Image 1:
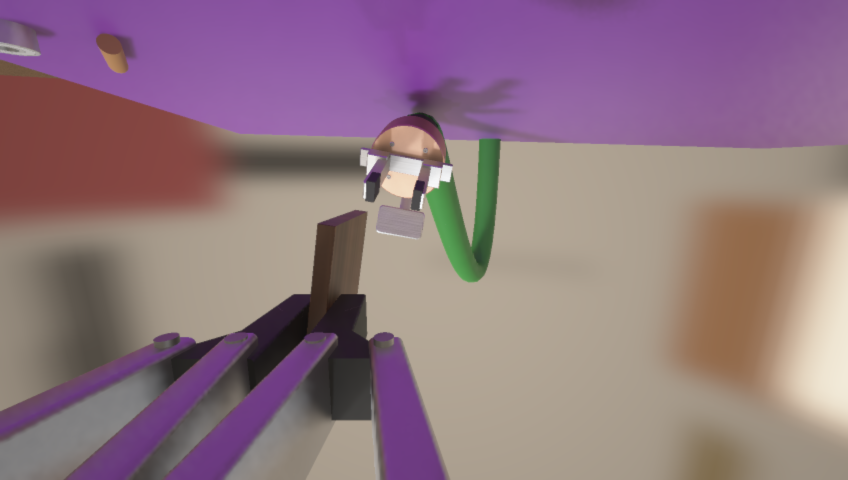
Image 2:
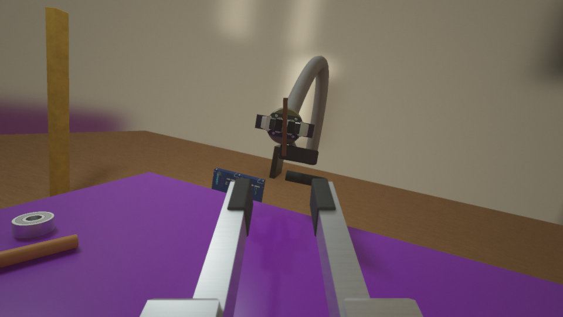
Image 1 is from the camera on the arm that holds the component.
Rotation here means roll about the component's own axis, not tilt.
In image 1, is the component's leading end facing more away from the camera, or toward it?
Away

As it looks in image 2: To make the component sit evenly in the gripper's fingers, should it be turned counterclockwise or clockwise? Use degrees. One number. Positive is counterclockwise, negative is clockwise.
-9

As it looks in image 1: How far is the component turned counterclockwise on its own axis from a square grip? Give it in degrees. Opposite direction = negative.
-9

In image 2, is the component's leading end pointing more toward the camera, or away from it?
Toward
